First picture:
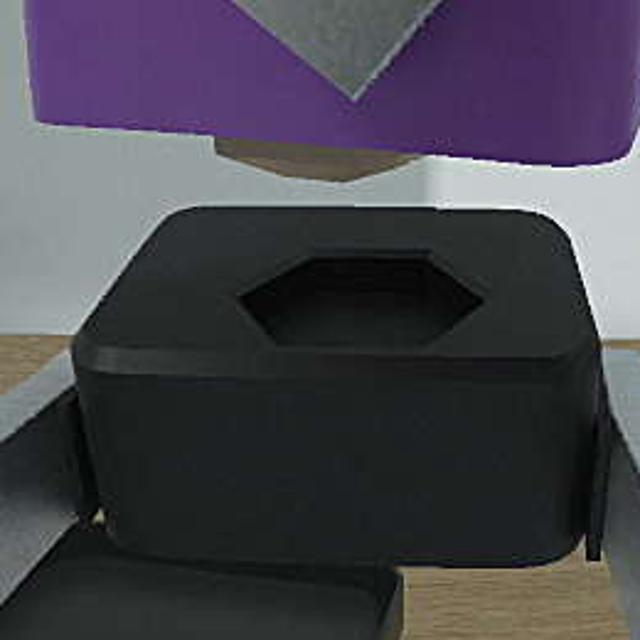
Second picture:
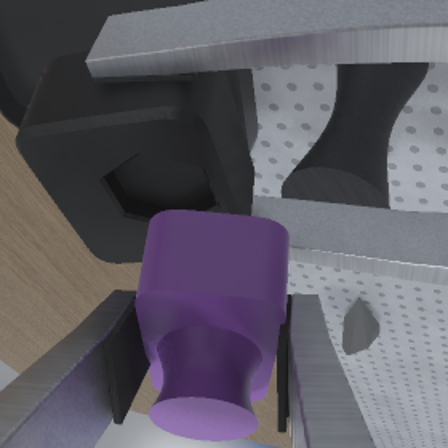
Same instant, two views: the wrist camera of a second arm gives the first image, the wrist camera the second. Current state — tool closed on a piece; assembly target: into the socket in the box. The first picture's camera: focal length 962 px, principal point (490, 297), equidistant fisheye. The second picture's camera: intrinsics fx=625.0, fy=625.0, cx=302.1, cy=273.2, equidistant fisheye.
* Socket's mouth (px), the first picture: (360, 292)
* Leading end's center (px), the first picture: (335, 164)
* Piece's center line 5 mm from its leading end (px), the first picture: (334, 115)
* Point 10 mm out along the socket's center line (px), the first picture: (358, 216)
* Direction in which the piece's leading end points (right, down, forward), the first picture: [-0.03, 0.91, 0.42]
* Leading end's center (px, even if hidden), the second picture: (218, 262)
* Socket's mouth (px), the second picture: (160, 194)
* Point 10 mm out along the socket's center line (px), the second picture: (154, 225)
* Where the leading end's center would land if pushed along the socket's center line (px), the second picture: (227, 189)
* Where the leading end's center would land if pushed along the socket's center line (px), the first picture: (341, 363)
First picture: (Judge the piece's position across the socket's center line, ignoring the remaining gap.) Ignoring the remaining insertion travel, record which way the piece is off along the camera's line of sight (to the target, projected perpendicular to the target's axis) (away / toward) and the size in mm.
Toward, 18.0 mm
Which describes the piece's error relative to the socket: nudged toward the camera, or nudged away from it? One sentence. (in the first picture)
It's nudged toward the camera.
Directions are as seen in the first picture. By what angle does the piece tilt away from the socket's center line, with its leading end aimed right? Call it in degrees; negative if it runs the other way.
0.0
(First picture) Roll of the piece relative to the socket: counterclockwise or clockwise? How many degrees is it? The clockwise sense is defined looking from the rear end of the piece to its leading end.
Clockwise, 15.8°
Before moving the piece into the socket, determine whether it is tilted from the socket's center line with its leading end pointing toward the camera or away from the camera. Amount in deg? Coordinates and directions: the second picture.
0.0°
